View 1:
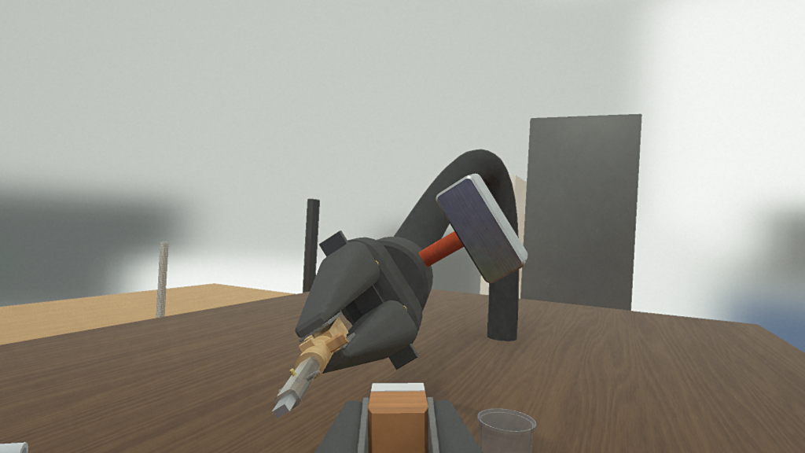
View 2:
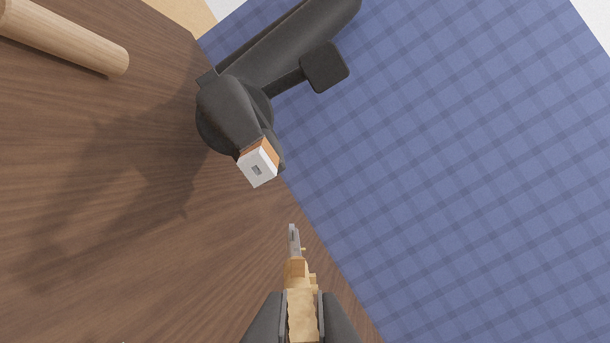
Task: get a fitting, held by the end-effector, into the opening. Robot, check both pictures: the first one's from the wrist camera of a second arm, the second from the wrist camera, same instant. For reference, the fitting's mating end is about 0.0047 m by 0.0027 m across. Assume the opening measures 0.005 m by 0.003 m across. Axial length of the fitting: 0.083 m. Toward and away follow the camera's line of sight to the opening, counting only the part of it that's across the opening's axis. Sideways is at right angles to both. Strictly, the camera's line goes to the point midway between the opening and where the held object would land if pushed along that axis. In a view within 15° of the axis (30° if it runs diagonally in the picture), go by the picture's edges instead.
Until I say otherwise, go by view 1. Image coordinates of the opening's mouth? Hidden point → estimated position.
(398, 405)
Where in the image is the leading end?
(280, 411)
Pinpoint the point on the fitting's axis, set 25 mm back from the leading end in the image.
(301, 378)
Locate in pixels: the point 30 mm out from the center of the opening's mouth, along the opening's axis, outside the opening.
(397, 379)
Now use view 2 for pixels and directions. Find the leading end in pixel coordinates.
(291, 227)
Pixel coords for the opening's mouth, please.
(256, 170)
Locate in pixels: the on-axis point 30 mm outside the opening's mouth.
(247, 202)
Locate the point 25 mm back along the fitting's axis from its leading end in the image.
(294, 253)
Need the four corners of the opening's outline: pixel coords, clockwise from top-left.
(250, 167), (256, 165), (261, 173), (256, 176)
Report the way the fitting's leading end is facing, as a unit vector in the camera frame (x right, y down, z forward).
[-0.08, -0.31, 0.95]
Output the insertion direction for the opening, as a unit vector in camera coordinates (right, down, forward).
[0.00, -0.42, 0.91]
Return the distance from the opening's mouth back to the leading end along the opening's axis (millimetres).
2
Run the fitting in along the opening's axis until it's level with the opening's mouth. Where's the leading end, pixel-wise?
(291, 225)
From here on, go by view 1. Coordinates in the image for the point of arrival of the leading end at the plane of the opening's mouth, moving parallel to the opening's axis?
(279, 413)
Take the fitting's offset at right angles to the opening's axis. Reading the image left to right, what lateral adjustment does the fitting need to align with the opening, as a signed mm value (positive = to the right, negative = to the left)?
+32 mm
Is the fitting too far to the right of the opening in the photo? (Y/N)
N
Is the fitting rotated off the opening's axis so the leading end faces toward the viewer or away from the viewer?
away
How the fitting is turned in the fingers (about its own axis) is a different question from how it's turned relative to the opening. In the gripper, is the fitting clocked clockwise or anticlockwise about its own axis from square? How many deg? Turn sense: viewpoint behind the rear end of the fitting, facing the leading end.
0.3 deg anticlockwise
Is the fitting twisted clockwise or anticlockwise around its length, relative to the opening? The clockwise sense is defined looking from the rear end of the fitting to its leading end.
clockwise
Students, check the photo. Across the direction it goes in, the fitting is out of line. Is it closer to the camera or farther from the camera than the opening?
Farther
